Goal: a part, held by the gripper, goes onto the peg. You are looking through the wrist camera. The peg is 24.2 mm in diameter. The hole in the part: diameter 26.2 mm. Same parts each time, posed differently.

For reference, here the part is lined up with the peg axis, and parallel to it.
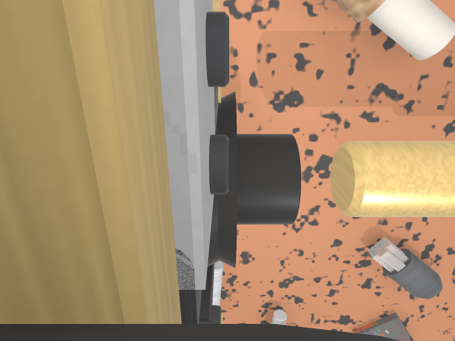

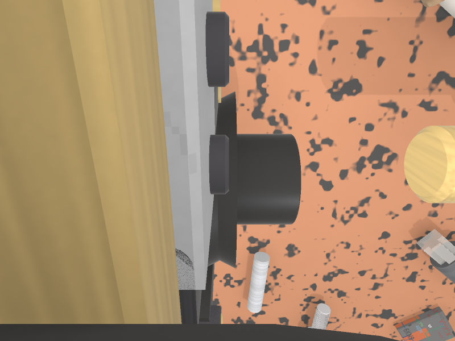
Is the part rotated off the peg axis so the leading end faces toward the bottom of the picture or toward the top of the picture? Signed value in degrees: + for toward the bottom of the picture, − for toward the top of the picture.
0

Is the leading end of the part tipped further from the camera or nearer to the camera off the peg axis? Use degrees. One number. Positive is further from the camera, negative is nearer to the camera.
0
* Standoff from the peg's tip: 41.4 mm

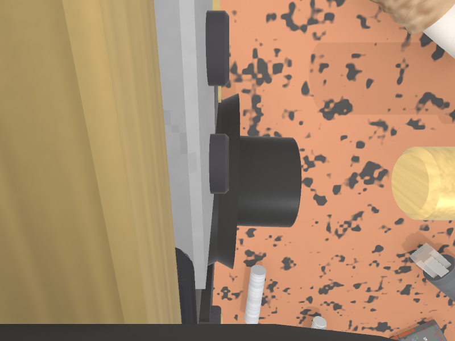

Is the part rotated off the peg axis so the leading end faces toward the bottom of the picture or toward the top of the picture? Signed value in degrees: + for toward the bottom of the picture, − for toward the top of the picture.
2

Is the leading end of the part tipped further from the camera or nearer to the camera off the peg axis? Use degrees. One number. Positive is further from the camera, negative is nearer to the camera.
1
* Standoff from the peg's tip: 39.9 mm

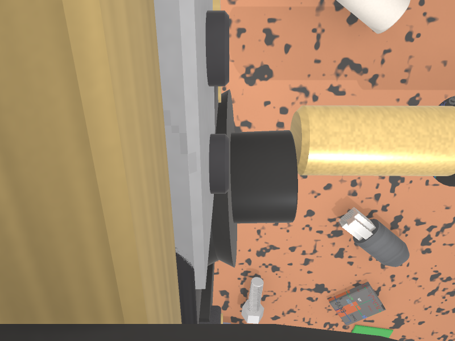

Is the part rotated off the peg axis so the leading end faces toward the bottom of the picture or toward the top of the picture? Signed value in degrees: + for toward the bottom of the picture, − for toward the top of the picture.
-2

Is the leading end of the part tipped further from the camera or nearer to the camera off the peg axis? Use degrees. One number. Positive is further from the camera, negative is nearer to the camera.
-3
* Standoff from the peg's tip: 3.7 mm

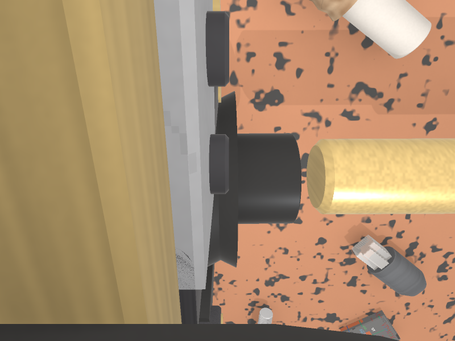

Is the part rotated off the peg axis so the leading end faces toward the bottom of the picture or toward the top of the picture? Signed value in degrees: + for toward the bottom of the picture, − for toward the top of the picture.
0

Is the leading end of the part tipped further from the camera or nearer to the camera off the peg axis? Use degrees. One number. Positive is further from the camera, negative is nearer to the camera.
0
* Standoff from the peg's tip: 8.1 mm

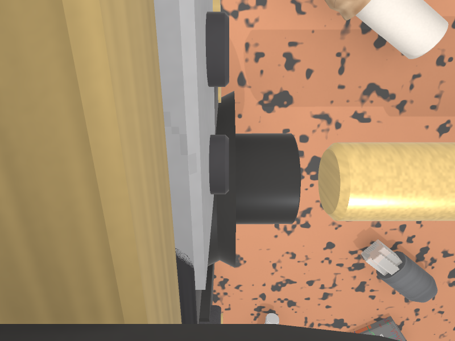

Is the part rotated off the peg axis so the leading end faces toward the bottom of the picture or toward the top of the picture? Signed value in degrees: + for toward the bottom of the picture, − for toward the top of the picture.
0

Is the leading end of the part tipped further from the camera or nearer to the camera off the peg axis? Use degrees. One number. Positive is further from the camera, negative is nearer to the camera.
0
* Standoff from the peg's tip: 11.2 mm

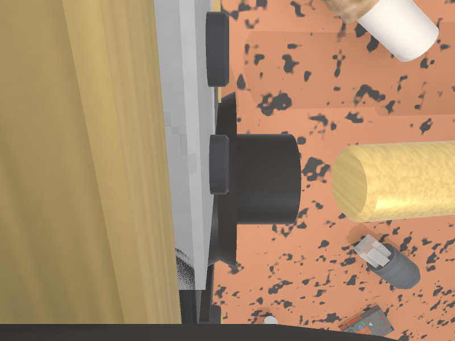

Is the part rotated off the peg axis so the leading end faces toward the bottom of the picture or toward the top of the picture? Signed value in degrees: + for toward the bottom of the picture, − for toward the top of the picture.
4

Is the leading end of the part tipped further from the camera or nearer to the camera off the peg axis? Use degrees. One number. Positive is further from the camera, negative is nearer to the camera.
-8
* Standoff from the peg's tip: 16.7 mm
